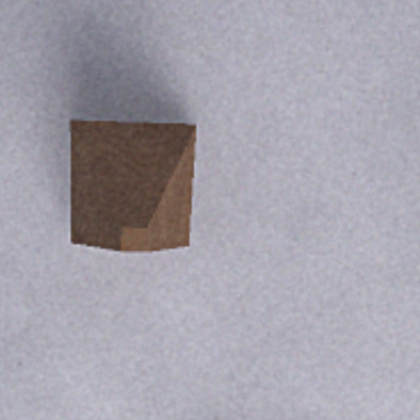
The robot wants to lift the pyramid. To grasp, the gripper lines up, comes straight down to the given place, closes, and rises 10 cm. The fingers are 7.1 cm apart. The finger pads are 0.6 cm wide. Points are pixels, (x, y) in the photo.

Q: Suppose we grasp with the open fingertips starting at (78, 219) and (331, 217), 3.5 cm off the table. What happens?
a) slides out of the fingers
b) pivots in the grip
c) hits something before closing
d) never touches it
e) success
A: e
